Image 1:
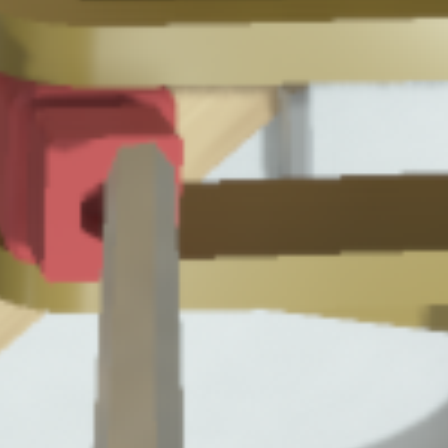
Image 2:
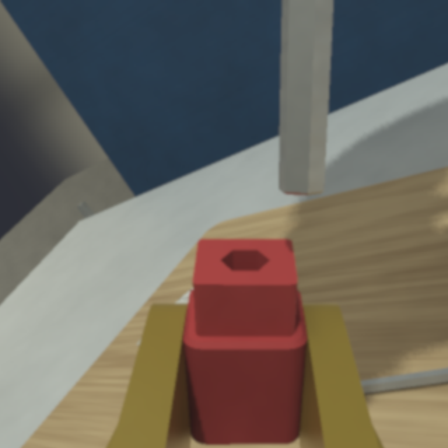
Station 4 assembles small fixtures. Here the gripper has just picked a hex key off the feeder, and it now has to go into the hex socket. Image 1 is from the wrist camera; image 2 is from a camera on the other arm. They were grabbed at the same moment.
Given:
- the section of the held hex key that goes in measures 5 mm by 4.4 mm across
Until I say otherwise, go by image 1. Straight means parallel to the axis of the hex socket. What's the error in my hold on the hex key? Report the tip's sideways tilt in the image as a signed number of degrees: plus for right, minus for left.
14°
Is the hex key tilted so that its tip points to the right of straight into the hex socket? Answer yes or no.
yes
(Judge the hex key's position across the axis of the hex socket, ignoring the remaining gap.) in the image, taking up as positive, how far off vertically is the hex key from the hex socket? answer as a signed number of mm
+6.0 mm
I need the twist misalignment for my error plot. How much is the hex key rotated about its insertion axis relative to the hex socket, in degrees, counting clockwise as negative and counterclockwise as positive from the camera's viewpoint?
-18°
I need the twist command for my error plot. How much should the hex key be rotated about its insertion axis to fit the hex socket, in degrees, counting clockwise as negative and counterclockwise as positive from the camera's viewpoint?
18°
